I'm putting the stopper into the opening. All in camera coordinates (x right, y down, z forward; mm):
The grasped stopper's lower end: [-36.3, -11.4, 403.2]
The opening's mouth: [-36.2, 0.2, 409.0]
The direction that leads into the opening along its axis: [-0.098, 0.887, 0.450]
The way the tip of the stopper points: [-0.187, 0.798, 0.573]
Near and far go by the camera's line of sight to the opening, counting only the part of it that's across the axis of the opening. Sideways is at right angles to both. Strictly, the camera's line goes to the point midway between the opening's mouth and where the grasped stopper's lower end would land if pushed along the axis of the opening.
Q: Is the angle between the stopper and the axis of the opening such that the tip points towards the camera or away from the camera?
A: away
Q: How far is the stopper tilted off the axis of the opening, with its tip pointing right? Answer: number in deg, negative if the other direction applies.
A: -4.7
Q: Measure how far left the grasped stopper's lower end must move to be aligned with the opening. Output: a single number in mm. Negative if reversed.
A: -1
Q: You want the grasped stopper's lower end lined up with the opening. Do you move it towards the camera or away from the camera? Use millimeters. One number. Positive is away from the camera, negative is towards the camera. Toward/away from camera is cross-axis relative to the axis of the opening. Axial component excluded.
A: 0
